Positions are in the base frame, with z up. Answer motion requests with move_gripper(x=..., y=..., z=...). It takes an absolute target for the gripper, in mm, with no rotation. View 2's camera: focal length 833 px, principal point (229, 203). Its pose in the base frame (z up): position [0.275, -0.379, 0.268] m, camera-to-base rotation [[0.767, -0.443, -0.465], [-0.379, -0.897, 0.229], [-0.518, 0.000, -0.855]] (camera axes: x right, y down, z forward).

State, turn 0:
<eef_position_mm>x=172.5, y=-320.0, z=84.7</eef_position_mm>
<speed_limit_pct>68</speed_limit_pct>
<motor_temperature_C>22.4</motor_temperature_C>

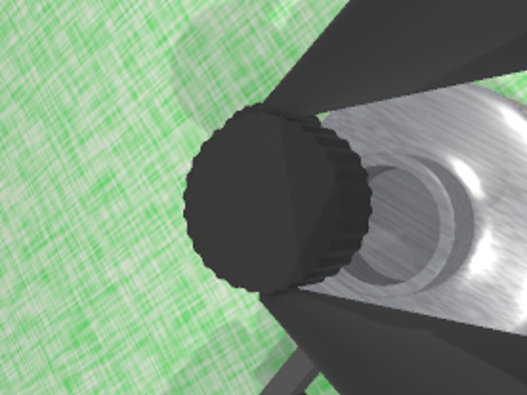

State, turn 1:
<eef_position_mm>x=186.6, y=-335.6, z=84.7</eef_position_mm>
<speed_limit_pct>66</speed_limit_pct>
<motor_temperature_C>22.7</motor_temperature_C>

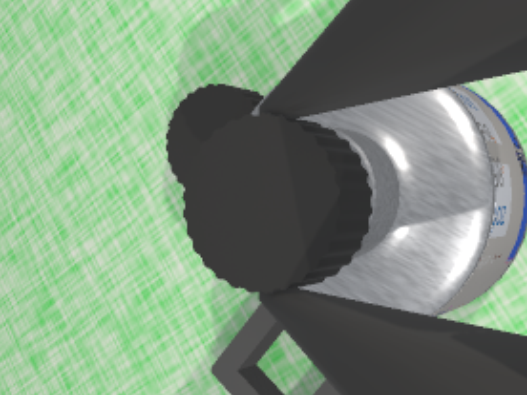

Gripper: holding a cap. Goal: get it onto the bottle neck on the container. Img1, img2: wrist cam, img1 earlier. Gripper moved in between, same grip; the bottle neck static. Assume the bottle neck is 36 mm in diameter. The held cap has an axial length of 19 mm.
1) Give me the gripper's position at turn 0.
x=172.5, y=-320.0, z=84.7
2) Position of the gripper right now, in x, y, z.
x=186.6, y=-335.6, z=84.7
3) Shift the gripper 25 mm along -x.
move_gripper(x=161.6, y=-335.6, z=84.7)
